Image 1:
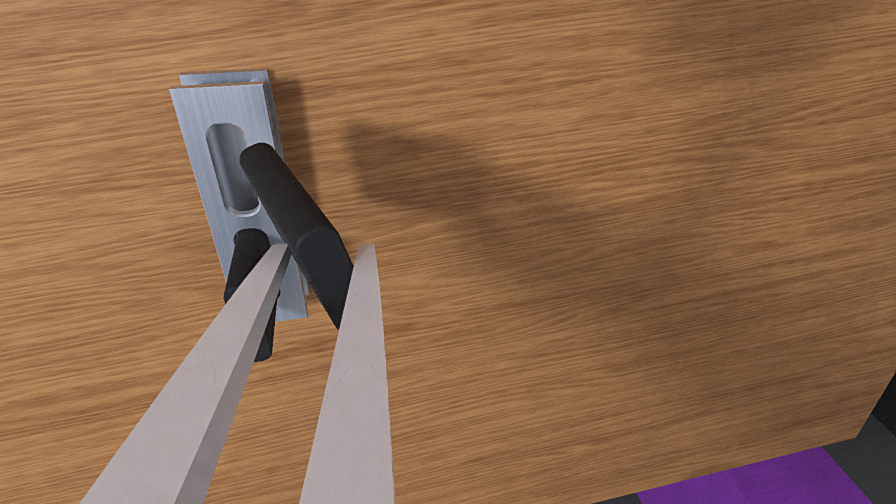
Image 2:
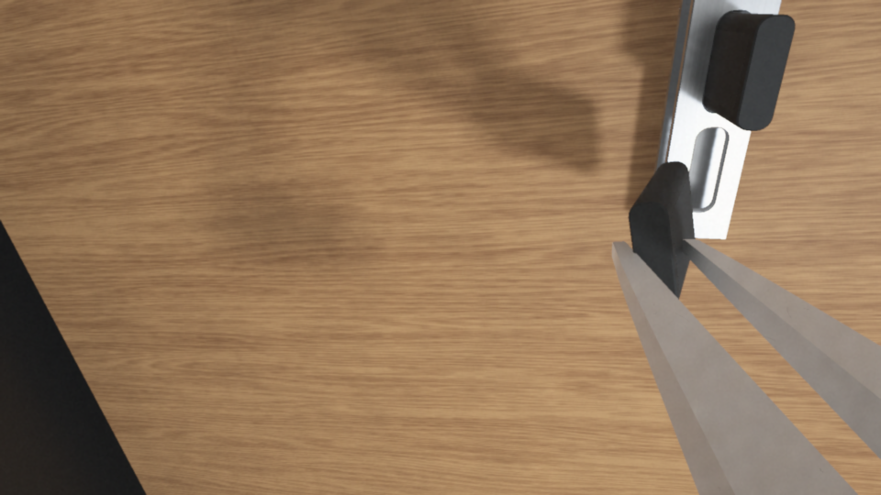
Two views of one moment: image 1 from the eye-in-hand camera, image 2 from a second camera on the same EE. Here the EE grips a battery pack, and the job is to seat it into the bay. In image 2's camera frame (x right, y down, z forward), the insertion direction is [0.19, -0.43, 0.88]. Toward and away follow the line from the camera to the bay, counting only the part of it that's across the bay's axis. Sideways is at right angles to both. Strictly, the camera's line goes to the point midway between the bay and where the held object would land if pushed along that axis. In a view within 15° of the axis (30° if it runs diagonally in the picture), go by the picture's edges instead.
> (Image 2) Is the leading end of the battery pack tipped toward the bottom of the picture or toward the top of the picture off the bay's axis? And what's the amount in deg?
down, 1°
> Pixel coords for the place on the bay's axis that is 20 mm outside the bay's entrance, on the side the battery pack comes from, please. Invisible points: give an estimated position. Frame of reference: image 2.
x=718, y=184
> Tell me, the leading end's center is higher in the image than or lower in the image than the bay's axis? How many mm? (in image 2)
lower, 7 mm
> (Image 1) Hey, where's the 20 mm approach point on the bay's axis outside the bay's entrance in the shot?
x=227, y=195
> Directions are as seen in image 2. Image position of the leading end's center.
x=676, y=206
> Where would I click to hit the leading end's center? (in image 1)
x=275, y=191
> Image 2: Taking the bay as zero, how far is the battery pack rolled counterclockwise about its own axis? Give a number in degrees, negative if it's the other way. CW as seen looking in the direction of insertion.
14
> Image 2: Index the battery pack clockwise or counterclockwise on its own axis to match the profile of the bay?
clockwise
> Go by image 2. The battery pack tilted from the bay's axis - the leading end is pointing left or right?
right
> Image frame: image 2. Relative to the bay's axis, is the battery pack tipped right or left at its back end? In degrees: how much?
left, 20°
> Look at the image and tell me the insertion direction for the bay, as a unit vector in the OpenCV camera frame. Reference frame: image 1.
[-0.20, -0.56, 0.81]
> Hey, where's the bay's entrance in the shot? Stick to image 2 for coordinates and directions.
x=705, y=171
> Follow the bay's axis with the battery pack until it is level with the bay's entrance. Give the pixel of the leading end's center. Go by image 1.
x=280, y=154
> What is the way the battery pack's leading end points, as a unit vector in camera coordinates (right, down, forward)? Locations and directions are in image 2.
[0.50, -0.36, 0.78]
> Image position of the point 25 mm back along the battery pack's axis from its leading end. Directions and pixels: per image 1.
x=298, y=225
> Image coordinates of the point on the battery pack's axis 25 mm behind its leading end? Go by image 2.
x=667, y=225
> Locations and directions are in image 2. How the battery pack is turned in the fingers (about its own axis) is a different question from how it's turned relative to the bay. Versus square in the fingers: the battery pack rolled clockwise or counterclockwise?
counterclockwise
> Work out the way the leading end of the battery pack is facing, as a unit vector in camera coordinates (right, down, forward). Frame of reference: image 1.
[-0.52, -0.51, 0.69]
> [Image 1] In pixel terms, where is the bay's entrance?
x=234, y=172
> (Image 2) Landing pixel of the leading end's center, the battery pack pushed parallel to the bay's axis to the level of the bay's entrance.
x=660, y=182
